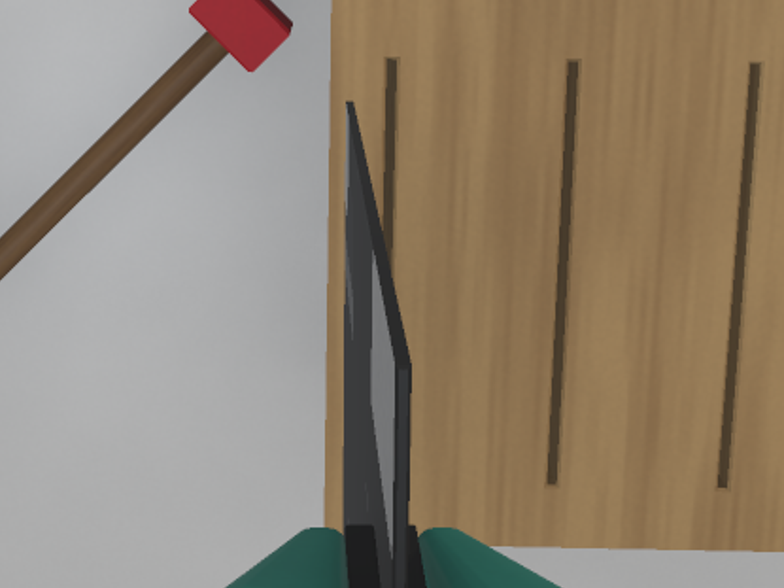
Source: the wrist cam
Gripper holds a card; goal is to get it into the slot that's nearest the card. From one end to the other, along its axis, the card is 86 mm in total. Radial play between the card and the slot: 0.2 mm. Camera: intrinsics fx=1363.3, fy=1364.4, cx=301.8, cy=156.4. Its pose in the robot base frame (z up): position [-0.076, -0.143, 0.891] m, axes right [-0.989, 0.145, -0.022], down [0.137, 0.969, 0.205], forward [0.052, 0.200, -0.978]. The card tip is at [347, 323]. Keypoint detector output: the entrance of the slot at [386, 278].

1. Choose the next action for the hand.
Move the card 5 mm right and 3 mm closer to the camera. Then slide it straight in.
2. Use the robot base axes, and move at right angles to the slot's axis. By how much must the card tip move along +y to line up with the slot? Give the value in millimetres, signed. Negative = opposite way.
-3
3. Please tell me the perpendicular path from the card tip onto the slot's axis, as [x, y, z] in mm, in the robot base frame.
[-5.3, -3.0, 0.0]
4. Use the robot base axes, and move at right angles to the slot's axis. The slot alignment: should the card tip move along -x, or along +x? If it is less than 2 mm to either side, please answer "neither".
-x
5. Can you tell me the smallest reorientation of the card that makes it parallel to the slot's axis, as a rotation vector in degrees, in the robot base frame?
[0, 1, 0]
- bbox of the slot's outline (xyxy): [377, 68, 396, 475]
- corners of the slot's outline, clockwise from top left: [386, 68], [396, 68], [387, 475], [377, 475]
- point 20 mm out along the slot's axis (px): [393, 331]
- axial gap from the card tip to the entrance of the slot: 6 mm
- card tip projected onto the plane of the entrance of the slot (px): [347, 307]
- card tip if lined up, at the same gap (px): [388, 294]
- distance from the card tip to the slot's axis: 6 mm
